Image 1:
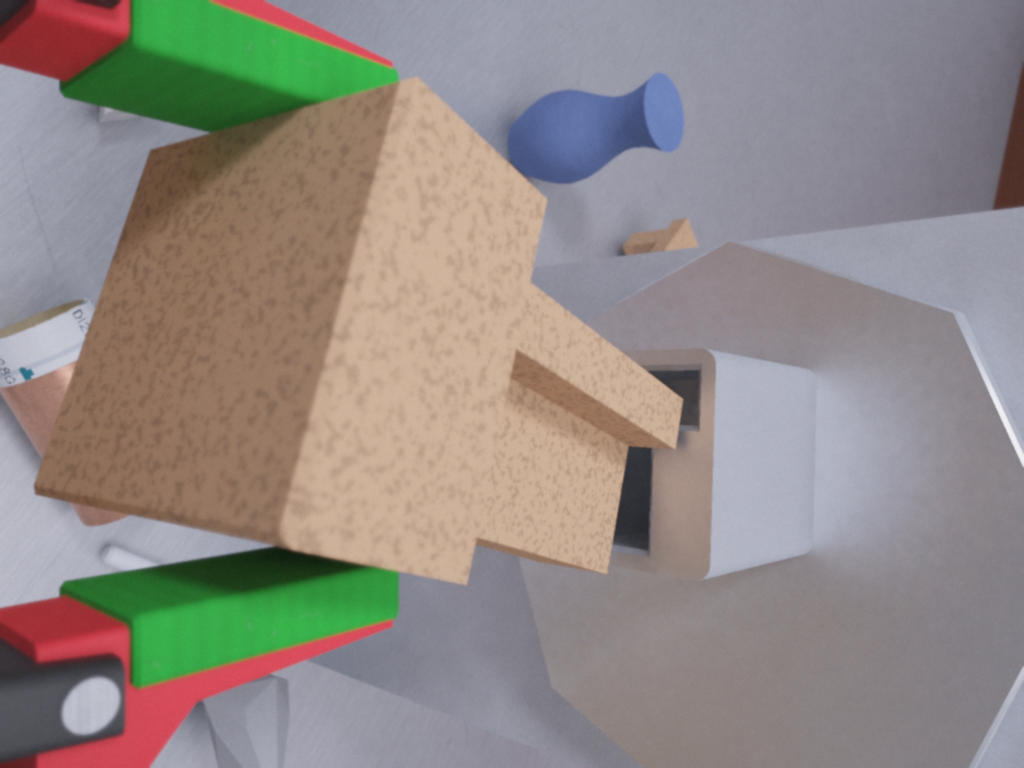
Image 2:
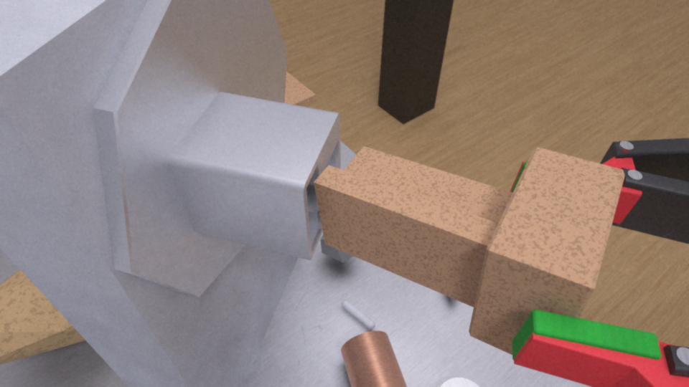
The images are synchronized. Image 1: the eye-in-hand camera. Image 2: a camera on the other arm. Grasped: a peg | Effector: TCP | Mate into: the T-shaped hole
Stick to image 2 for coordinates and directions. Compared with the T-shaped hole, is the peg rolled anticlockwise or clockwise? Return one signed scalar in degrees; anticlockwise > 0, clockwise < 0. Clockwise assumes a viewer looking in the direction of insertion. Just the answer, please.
0.0
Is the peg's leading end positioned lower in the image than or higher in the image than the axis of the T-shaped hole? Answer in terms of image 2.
Higher
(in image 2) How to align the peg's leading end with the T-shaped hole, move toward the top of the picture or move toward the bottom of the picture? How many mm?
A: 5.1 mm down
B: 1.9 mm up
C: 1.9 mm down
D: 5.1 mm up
C
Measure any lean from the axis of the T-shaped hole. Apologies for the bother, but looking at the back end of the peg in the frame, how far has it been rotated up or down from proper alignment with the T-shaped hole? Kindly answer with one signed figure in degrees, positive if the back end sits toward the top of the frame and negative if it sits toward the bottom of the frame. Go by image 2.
-7.3°
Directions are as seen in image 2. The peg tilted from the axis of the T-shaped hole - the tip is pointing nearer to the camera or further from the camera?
Further
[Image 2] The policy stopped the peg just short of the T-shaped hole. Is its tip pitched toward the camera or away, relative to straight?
Its tip is pitched away from the camera.
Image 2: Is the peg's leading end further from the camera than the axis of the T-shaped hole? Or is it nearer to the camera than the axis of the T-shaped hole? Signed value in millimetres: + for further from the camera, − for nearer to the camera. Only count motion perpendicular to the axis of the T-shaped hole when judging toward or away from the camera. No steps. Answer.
4.3
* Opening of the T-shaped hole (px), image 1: [615, 457]
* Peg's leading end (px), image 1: [588, 480]
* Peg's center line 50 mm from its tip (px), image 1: [419, 402]
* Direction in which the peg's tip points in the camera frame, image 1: [0.55, 0.31, 0.77]
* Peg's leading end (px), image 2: [343, 186]
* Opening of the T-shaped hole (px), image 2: [324, 187]
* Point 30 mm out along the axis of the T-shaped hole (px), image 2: [404, 204]
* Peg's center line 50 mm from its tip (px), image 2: [470, 231]
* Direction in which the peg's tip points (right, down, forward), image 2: [-0.86, -0.31, 0.41]
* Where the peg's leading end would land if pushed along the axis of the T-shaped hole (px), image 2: [328, 183]
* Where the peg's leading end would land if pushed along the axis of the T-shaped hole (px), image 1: [606, 479]
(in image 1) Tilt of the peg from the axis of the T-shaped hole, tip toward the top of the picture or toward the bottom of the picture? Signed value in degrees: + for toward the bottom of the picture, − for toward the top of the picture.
14.2
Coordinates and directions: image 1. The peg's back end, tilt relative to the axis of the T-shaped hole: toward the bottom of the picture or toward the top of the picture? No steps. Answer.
Up
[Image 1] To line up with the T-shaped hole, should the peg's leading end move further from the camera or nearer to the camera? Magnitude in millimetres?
Nearer, 2.3 mm
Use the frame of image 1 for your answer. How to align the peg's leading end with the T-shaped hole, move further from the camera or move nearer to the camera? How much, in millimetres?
Nearer, 2.3 mm
